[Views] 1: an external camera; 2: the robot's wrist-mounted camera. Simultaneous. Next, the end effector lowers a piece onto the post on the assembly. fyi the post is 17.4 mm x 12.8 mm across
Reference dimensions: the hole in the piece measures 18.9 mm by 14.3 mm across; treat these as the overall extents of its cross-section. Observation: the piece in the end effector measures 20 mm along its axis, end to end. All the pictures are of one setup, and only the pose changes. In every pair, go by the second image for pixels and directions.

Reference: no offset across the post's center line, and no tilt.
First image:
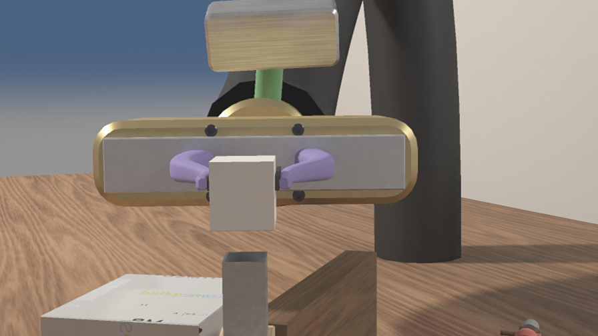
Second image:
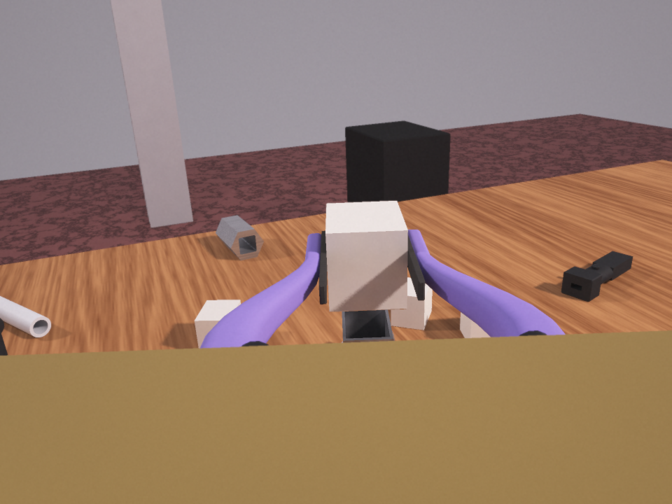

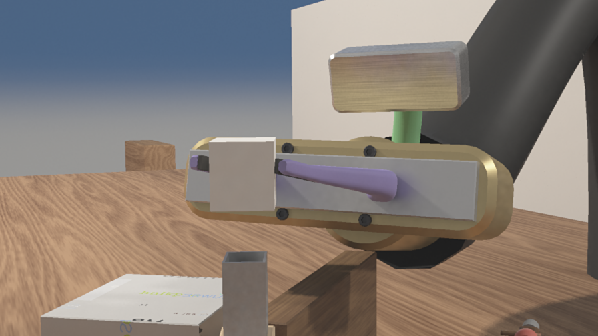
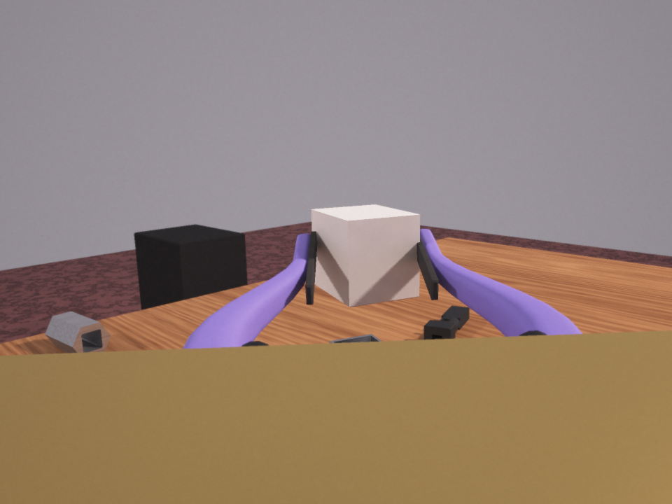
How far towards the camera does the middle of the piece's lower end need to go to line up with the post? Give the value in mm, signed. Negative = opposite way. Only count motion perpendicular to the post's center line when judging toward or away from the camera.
0.0
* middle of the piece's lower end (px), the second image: (363, 290)

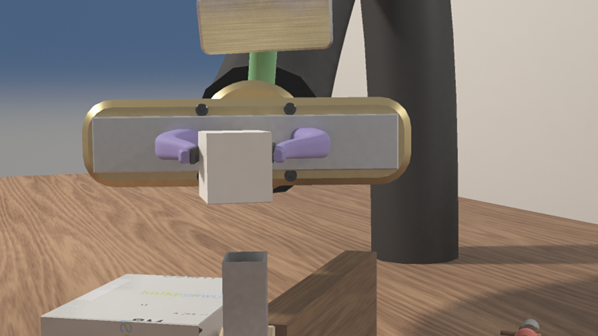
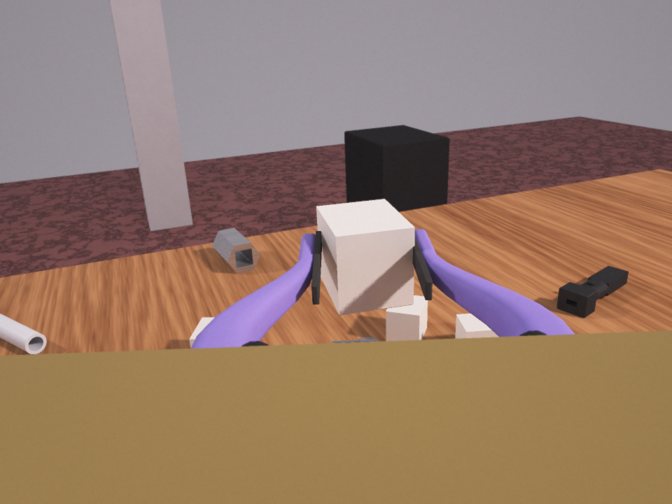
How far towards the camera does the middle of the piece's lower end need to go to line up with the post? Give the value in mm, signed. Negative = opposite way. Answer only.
3.5
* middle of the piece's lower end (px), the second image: (364, 290)
